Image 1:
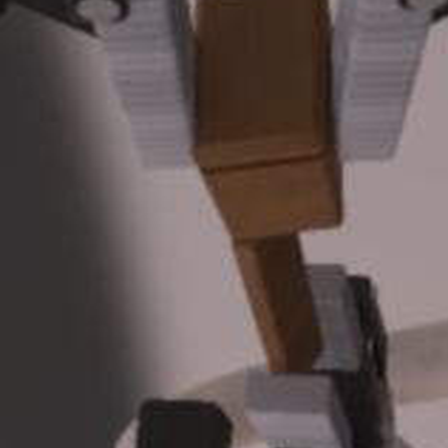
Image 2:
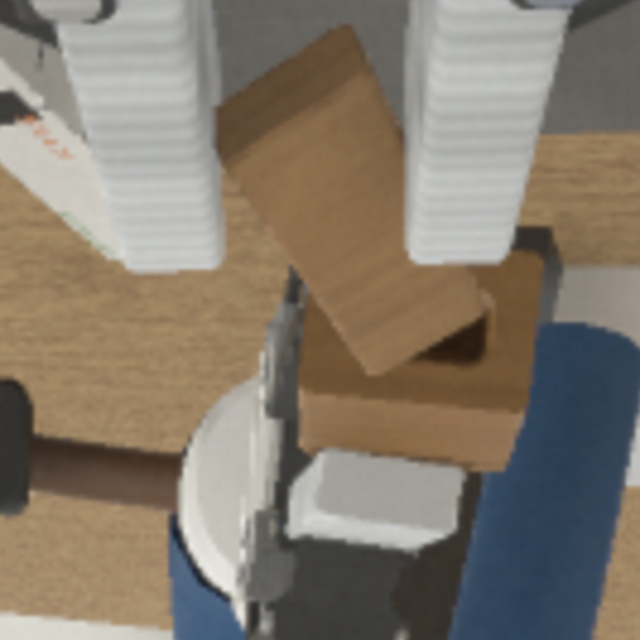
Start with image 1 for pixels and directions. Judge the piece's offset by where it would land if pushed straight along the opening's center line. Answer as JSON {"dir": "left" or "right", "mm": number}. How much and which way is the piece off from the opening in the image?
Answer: {"dir": "left", "mm": 8.1}
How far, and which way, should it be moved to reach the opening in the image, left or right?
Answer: 8.1 mm right
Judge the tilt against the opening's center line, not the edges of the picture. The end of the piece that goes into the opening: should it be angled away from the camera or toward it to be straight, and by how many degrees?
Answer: Toward the camera, 19.0°
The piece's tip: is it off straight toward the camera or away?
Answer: Away, by 19.0°.
